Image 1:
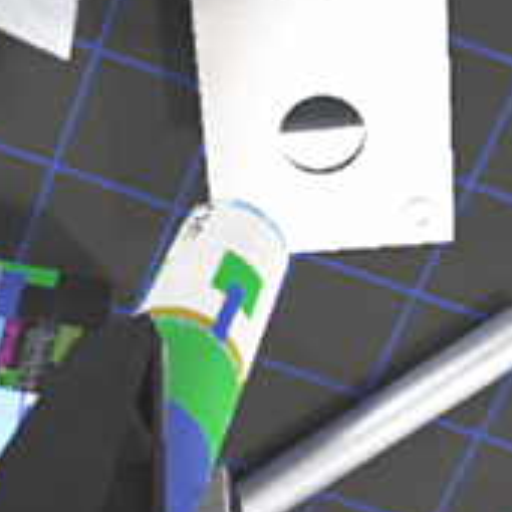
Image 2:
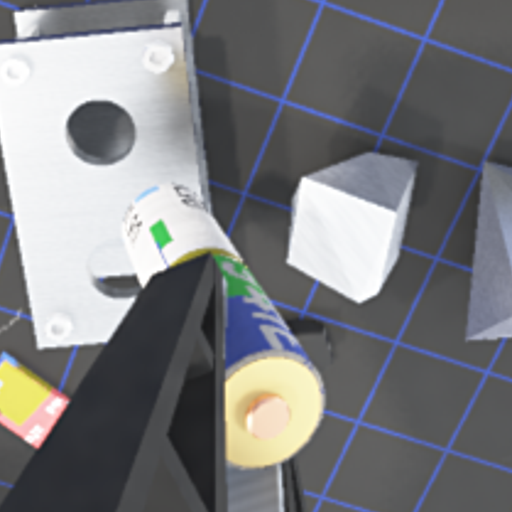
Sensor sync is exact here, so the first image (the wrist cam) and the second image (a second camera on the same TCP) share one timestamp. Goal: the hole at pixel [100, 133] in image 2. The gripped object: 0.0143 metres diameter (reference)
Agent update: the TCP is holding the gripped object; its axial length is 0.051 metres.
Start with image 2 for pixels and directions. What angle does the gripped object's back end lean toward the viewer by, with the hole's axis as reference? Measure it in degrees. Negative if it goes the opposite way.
8
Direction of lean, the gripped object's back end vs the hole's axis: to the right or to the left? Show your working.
Tip at (164, 224)
50 mm back along its center line: (265, 412)
If it were straight, that would be at (137, 459)
The difference has a component of 115.9 px to the right
At about 9.13 px/mm, that's 115.9 / 9.13 = 12.7 mm
Its back end leans asin(12.7 / 50) = 15° that way, so its tip points to the left
Final answer: right
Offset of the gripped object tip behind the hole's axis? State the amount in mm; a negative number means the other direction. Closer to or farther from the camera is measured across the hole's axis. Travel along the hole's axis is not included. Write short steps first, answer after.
Image 2: tip at (164, 224), hole at (100, 133)
Image 1: tip at (235, 243), hole at (322, 135)
Let g be the gap along the axis, d the offset away from image 2's camera, and s the offset to the right in image 2
s ≈ 15.3 mm
In image 2 it looks 10.9 mm out along the axis: 0.42 g + 0.9 d - 0.09 s = 10.9
In image 1 it looks 10.8 mm out along the axis: 0.4 g - 0.79 d - 0.47 s = 10.8
Solving: g = 37.4 mm, d = -3.8 mm
Final answer: -3.8
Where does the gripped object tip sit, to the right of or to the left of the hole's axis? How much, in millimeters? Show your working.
Tip at (164, 224), hole at (100, 133)
Gap along the axis ≈ 37.7 mm
Pushed straight in, it lands at (175, 132)
Its miss has a component of 73.2 px to the right
Scale that way ≈ 4.77 px/mm
Offset = 73.2 / 4.77 = 15.3 mm
Final answer: right, 15.3 mm
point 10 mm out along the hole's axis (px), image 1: (329, 159)
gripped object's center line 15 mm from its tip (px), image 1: (205, 310)
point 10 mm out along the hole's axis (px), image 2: (93, 153)
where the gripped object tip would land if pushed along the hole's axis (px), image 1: (228, 134)
